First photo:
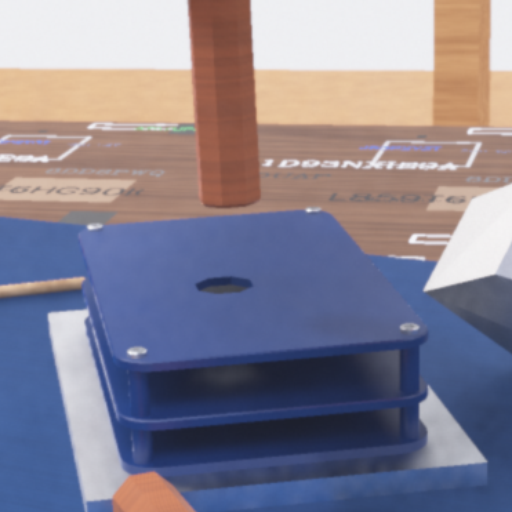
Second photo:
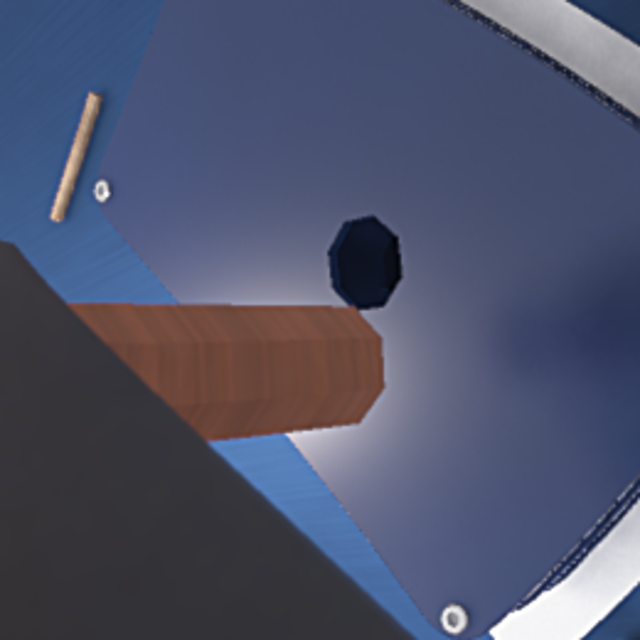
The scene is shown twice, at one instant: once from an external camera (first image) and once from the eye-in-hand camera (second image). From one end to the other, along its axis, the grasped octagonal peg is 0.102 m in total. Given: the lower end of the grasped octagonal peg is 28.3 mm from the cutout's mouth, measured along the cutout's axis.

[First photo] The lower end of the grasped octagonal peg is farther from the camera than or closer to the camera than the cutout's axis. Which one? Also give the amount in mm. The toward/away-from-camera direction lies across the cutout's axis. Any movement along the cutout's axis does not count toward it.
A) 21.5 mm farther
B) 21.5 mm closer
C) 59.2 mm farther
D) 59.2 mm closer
B
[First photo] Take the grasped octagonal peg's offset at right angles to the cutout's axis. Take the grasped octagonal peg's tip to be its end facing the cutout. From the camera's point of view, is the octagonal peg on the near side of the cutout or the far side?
The near side.
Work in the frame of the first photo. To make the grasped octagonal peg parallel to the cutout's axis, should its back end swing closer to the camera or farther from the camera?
Closer
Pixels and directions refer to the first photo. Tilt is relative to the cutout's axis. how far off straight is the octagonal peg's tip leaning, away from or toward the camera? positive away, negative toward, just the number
-3°
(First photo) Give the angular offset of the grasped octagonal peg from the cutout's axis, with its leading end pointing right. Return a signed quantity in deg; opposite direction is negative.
1
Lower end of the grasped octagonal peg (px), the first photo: (230,203)
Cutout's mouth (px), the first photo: (224,285)
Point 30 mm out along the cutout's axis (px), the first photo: (219,177)
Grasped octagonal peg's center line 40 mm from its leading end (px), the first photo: (221,43)
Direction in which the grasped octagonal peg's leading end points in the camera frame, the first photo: [0.06, 0.95, 0.31]
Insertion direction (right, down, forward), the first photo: [0.04, 0.93, 0.36]
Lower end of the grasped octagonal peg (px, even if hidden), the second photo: (343,366)
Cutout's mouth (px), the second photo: (364,263)
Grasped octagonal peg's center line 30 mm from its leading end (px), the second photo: (170,375)
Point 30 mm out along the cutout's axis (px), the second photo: (245,261)
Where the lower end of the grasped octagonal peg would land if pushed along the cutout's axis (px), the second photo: (447,352)
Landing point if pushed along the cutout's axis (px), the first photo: (234,308)
